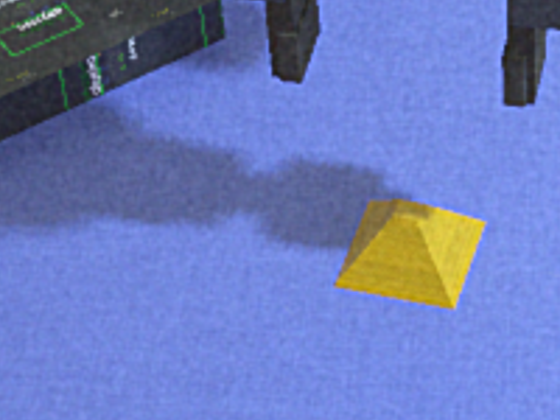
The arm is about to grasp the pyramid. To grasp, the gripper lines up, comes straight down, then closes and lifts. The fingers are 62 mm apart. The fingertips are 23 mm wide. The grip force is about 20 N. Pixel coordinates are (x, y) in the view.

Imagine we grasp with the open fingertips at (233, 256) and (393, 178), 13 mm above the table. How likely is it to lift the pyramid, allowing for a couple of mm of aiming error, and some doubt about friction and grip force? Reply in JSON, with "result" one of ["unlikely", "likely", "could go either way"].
{"result": "unlikely"}
